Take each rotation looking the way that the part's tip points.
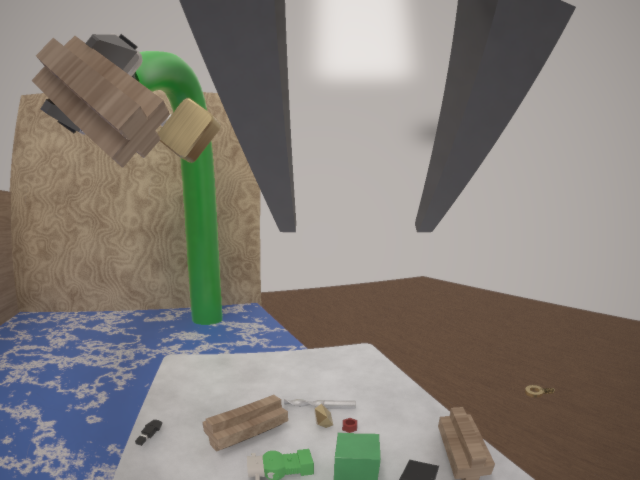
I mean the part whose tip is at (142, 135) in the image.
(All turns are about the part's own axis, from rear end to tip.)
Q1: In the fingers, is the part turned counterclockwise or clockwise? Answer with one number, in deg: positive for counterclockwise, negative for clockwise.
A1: 13
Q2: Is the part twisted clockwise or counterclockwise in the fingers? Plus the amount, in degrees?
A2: 13° counterclockwise
